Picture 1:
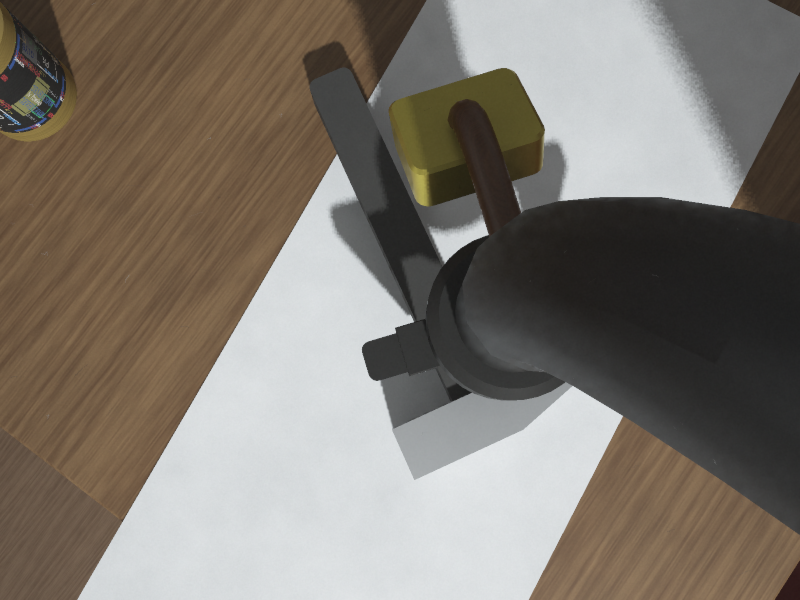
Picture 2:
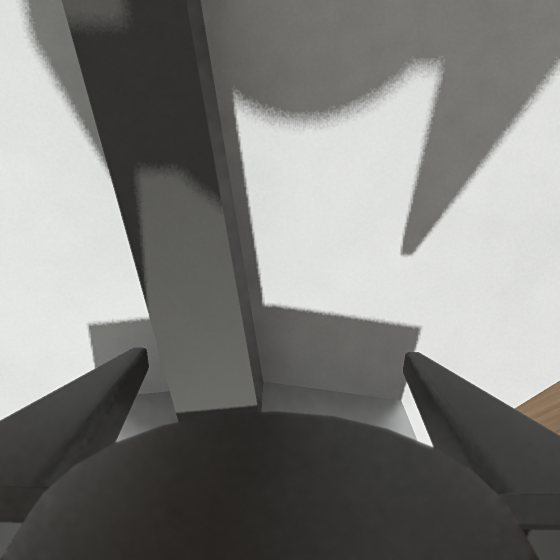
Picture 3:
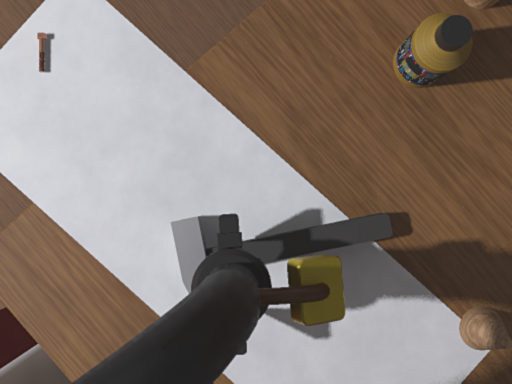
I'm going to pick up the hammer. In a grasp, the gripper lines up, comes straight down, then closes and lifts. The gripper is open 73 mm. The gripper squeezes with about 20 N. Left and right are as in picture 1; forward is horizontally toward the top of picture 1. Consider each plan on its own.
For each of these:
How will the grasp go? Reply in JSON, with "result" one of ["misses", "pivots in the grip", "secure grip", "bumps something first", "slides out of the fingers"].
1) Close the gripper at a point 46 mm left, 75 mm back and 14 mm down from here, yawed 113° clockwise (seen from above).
{"result": "slides out of the fingers"}
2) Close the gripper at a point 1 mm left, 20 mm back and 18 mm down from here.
{"result": "secure grip"}
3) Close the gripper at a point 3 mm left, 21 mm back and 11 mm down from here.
{"result": "secure grip"}
